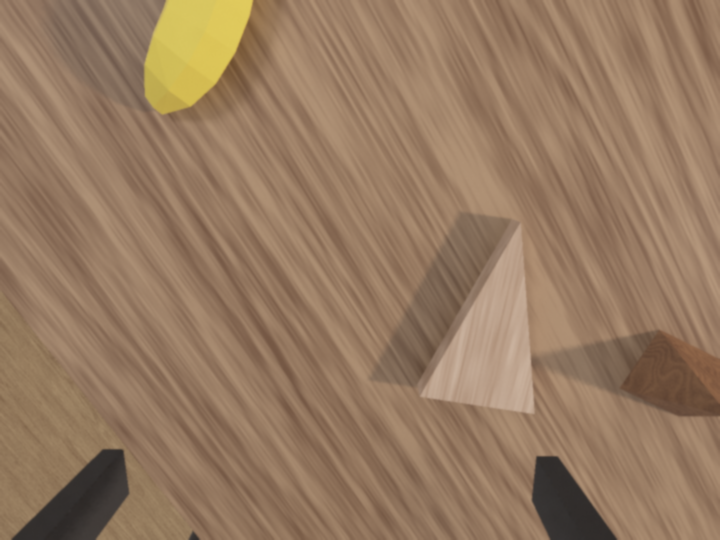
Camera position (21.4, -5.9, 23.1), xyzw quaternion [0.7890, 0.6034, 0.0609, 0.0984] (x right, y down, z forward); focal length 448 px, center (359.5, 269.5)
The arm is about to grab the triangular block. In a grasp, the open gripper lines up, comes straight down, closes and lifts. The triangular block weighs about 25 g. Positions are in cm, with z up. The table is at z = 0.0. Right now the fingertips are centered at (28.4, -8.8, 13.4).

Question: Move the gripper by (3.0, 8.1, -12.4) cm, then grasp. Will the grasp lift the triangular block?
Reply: Yes.

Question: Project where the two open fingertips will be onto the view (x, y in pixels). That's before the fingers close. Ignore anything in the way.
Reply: (418, 328) and (616, 330)
